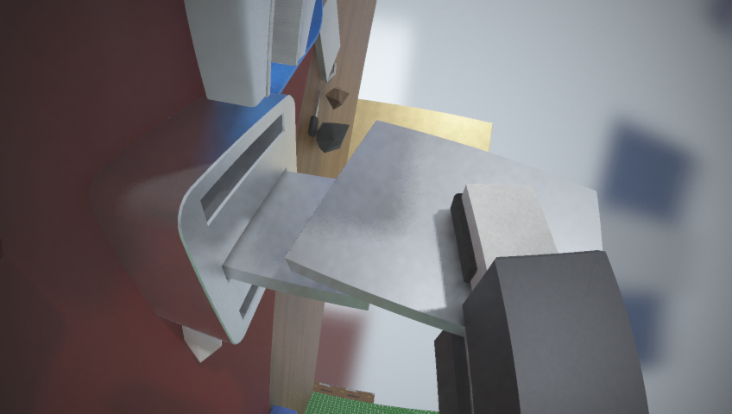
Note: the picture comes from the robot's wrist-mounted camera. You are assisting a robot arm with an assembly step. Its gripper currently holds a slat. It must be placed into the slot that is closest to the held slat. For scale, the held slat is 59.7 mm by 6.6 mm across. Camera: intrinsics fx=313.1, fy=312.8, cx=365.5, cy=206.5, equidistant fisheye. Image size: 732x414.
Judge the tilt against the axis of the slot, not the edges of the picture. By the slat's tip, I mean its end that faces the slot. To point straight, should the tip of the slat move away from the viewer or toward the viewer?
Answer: toward
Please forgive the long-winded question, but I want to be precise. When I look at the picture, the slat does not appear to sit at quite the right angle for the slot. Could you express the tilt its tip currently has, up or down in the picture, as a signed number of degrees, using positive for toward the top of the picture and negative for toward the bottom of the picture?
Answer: +7.4°
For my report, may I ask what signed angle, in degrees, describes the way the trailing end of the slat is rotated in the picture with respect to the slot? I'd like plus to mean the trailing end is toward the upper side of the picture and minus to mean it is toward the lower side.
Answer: -7.4°
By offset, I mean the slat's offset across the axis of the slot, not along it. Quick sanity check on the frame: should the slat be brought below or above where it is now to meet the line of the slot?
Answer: Above
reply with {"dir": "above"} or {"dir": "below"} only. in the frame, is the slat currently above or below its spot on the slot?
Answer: {"dir": "below"}
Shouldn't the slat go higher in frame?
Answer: Yes
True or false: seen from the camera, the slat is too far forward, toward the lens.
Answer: True
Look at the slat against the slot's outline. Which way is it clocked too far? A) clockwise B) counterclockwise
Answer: B
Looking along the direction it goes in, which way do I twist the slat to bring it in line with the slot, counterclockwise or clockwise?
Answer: Twist it 13.3° clockwise.
